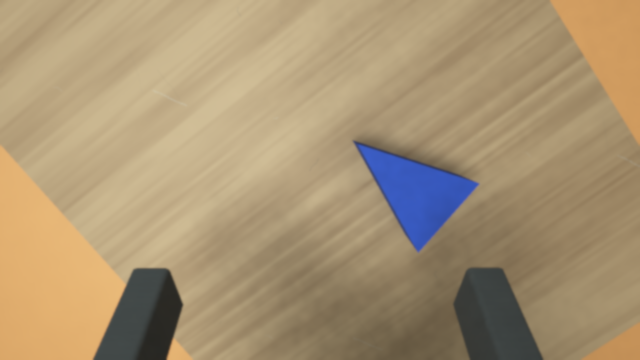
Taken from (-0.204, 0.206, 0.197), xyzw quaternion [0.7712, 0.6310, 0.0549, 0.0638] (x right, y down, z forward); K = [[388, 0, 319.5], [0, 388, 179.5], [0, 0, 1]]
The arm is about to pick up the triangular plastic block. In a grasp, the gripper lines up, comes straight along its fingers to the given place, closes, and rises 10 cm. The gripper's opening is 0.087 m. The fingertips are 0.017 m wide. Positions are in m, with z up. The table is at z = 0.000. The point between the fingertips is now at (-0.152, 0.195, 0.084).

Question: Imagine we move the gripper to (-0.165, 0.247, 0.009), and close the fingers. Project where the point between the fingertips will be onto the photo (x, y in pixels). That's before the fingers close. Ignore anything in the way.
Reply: (416, 174)

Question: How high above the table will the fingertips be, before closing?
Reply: 0.009 m

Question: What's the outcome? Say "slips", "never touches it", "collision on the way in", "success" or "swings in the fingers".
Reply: success

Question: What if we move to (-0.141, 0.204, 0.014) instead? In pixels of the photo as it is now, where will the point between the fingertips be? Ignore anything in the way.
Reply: (339, 241)
